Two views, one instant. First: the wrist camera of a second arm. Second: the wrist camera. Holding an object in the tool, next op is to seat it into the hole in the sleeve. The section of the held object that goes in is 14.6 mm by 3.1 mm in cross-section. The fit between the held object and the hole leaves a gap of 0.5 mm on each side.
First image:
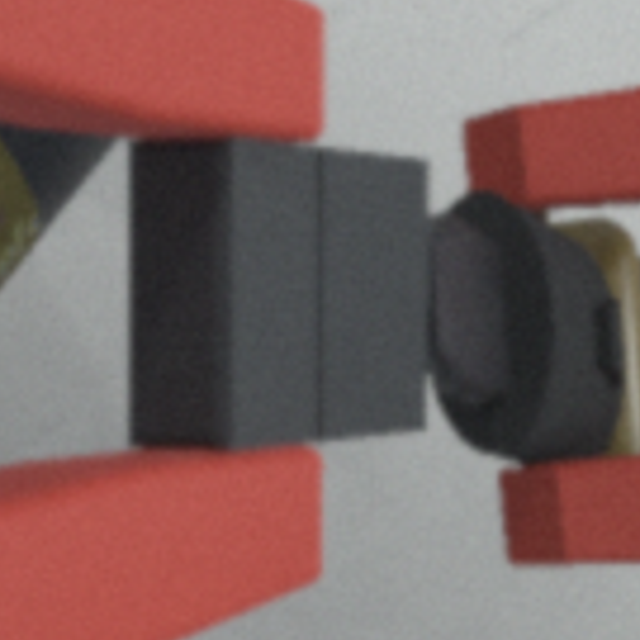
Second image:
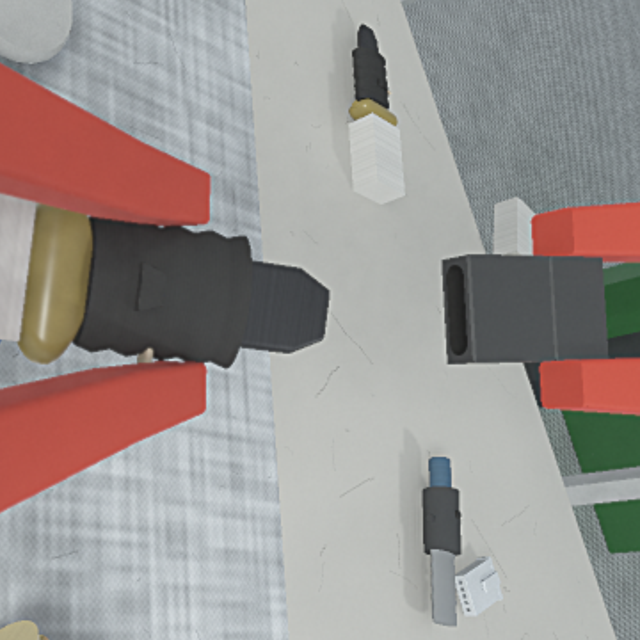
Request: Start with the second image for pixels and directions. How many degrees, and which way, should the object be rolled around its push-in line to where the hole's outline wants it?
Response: 7° counterclockwise.
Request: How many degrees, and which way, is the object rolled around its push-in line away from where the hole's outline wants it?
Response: 7° clockwise.
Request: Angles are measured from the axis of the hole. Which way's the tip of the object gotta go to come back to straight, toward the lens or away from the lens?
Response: Away
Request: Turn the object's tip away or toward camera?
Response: away
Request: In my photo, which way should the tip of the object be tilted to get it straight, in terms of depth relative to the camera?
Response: Away from the camera
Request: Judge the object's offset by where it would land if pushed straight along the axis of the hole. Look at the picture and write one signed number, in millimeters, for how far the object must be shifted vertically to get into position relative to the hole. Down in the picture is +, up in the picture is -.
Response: -1 mm
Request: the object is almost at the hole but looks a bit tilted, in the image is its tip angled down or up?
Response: its tip is angled down.
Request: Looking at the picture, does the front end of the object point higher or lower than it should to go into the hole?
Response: lower
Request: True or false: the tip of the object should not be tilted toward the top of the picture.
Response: False
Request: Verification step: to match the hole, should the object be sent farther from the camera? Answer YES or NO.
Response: NO
